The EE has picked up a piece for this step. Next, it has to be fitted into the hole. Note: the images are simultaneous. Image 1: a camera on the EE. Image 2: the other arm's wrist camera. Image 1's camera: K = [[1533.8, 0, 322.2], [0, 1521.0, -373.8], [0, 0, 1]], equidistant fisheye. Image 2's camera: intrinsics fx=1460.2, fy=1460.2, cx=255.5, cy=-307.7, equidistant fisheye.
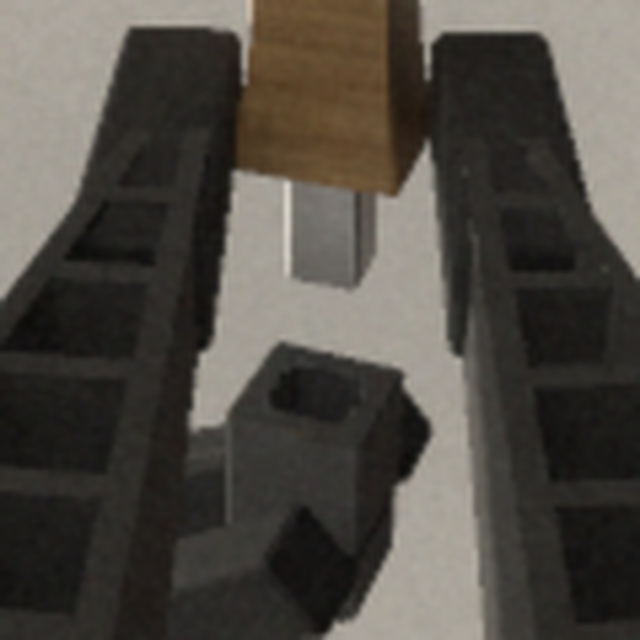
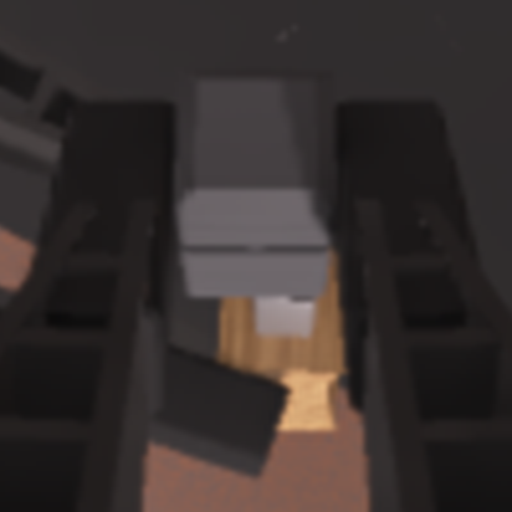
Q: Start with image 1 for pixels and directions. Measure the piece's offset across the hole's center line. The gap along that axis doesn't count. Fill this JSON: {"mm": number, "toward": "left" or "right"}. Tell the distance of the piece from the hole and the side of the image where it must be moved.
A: {"mm": 0.9, "toward": "left"}
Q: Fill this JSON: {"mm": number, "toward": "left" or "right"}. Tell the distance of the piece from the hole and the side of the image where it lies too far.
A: {"mm": 0.9, "toward": "right"}
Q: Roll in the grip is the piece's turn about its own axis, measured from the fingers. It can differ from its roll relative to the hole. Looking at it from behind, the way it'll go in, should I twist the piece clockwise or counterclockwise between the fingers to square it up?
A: counterclockwise
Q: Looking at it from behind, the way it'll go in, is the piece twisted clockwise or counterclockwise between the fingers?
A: clockwise
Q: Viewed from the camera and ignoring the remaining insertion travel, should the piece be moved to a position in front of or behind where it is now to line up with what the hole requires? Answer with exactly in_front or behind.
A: in_front
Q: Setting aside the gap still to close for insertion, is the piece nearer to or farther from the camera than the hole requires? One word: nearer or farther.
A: farther
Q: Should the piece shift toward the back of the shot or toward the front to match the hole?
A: Toward the front
